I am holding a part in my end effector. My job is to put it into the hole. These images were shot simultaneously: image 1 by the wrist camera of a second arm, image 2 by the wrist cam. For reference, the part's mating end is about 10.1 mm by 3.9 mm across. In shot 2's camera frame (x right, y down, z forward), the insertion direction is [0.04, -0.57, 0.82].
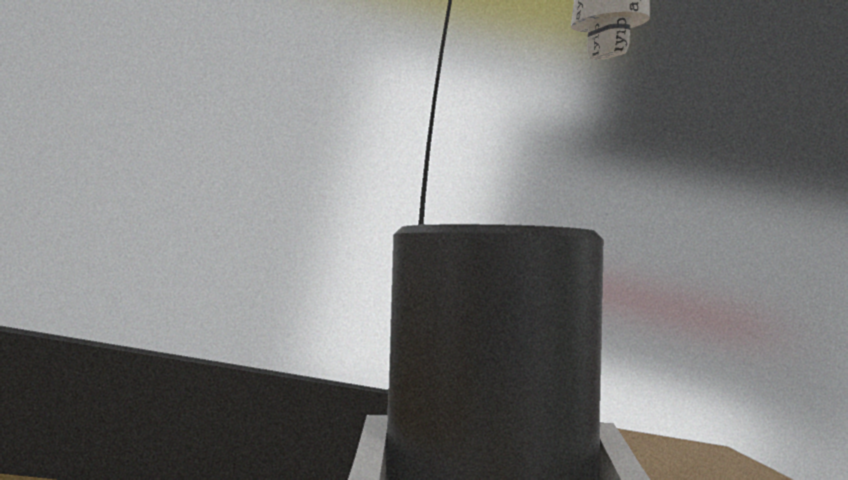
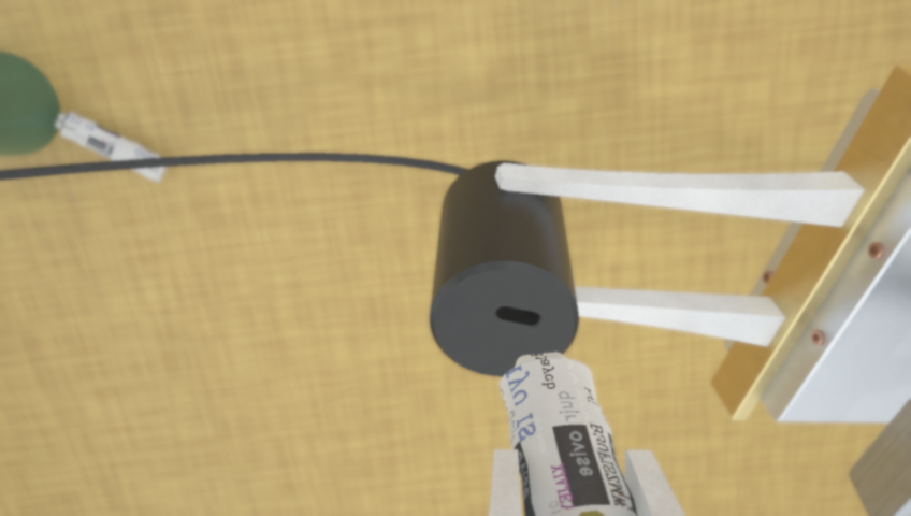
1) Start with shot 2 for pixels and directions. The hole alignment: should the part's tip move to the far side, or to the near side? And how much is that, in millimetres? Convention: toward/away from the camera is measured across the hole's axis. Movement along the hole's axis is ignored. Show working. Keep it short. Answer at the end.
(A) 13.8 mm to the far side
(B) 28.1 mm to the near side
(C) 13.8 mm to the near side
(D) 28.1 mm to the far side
Shot 2: leading end at (540, 360), hole at (518, 317)
Shot 1: leading end at (606, 55), hole at (518, 229)
Let g be the gap along the axis, d the offset away from shot 2's camera, and s the offset to the right in shot 2
s ≈ 4.0 mm
In shot 2 it looks 8.2 mm out along the axis: 0.63 g + 0.77 d - 0.01 s = 8.2
In shot 1 it looks 29.9 mm out along the axis: 1.0 g + 0.02 d + 0.05 s = 29.9
Solving: g = 30.0 mm, d = -13.8 mm
Answer: A

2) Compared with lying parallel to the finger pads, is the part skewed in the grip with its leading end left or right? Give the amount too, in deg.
left, 8°

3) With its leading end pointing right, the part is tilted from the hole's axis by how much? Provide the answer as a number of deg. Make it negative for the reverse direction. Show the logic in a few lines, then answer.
Leading end at (540, 360)
30 mm back along its center line: (575, 494)
If it were straight, that would be at (550, 492)
The difference has a component of 25.2 px right
At about 6.48 px/mm, that's 25.2 / 6.48 = 3.9 mm
Its tail end leans asin(3.9 / 30) = 7° that way, so its leading end points left
Answer: -7

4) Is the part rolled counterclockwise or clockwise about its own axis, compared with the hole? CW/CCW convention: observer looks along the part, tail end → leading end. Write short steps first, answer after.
Across its leading end, its midline runs from (517, 362) to (562, 357)
Matched to the hole, that would run from (517, 358) to (561, 362)
So it's rolled about 15° counterclockwise
Answer: counterclockwise

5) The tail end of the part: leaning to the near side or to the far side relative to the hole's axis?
far side

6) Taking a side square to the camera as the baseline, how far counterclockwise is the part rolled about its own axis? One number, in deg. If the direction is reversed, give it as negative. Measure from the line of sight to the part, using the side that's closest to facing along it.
-12

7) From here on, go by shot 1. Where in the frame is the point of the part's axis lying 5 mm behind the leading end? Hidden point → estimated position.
(608, 25)

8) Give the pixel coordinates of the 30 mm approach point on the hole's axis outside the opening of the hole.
(522, 52)

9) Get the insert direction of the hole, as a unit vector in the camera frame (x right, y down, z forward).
[-0.03, 1.00, -0.03]

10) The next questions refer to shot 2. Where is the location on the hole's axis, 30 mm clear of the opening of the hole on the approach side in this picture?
(522, 412)

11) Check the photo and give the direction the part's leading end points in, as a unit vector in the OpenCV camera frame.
[-0.09, -0.59, 0.81]

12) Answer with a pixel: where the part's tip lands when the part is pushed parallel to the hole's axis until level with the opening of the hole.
(532, 268)

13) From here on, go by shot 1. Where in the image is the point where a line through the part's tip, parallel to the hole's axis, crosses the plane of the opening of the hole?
(603, 231)

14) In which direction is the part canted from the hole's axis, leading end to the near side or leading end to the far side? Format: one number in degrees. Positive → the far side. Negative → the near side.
+8

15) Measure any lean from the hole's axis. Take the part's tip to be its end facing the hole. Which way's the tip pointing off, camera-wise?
Away from the camera.
